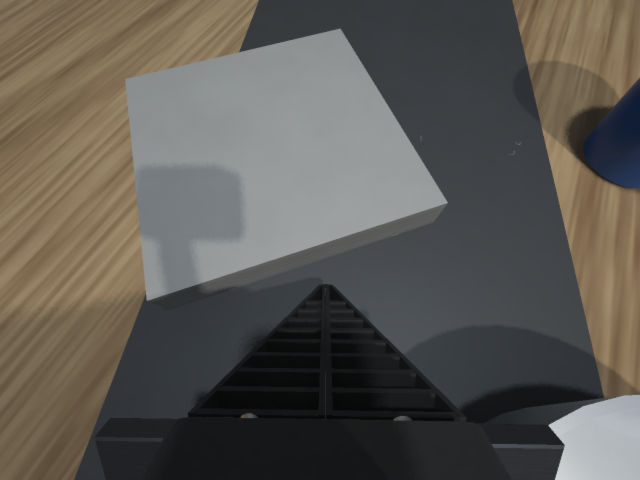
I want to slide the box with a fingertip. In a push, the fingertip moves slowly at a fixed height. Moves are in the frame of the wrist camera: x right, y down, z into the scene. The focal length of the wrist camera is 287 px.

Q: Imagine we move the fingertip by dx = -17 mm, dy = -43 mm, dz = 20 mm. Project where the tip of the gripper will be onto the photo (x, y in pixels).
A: (296, 215)

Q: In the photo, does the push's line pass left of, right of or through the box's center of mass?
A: Through it

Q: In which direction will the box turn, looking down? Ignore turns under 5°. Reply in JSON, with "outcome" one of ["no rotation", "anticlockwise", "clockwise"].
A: {"outcome": "no rotation"}
